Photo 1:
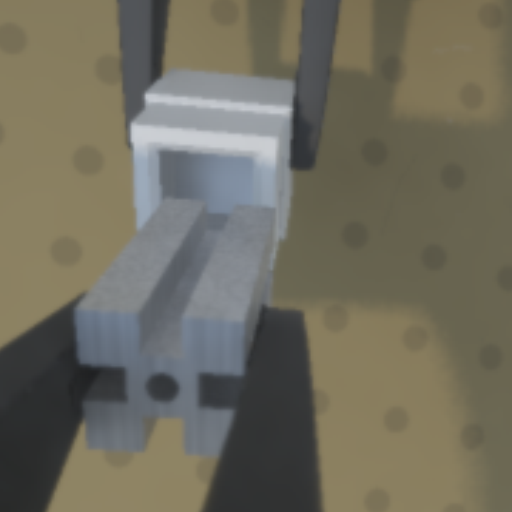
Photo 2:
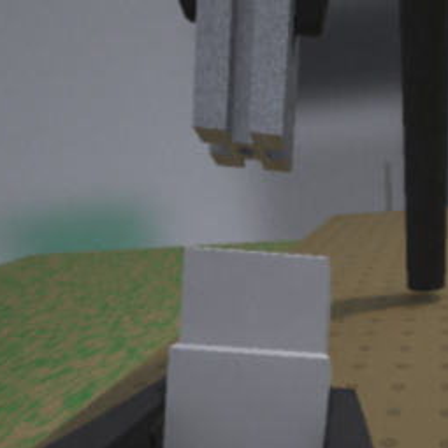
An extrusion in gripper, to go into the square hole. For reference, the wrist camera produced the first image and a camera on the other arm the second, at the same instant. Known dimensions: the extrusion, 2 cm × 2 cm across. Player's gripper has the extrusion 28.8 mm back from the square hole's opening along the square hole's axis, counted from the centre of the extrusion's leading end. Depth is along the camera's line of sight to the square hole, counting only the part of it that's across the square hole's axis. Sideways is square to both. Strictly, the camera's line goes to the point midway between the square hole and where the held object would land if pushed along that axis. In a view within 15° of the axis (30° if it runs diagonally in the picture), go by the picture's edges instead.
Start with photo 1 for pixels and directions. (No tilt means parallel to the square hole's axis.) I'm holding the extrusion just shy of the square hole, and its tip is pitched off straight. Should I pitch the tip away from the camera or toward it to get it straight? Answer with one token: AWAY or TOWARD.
TOWARD
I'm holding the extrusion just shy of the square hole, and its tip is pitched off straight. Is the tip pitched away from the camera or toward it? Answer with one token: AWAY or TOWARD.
AWAY
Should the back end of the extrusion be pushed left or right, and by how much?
Right, 2°
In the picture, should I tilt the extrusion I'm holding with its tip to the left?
Yes
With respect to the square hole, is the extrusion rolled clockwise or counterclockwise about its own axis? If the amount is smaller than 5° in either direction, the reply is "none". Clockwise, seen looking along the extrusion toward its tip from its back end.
none
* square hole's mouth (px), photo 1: (205, 201)
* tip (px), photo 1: (220, 254)
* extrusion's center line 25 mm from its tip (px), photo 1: (198, 305)
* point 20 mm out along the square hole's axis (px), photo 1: (190, 236)
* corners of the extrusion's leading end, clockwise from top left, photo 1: (165, 197), (275, 207), (271, 307), (168, 299)
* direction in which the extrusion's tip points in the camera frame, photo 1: [-0.04, -0.45, 0.89]
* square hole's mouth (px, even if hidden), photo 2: (268, 272)
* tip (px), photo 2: (246, 151)
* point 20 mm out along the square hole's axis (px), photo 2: (273, 191)
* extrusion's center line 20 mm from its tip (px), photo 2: (250, 64)
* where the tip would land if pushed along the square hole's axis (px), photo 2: (239, 269)
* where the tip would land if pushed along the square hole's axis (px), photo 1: (237, 202)
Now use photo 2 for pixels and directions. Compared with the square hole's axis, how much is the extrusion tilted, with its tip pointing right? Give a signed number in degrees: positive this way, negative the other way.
0
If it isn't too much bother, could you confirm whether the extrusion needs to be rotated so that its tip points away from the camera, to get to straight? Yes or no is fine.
No
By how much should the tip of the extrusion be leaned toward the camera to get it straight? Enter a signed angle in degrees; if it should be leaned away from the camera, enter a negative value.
5°
